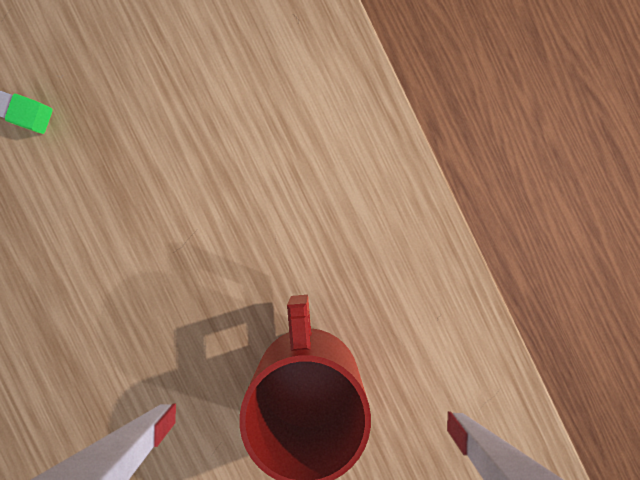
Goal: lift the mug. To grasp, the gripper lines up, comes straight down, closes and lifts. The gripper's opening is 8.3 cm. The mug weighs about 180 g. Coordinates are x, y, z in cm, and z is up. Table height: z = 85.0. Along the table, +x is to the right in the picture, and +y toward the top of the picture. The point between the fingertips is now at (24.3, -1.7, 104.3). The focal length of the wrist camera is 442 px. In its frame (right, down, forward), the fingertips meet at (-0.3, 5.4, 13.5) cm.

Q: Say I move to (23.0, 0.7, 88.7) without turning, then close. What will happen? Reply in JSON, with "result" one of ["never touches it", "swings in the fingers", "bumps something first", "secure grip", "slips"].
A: {"result": "never touches it"}

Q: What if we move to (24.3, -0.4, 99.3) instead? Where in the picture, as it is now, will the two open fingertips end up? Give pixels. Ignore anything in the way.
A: (214, 334) and (411, 340)

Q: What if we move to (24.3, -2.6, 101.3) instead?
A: (202, 403) and (422, 409)
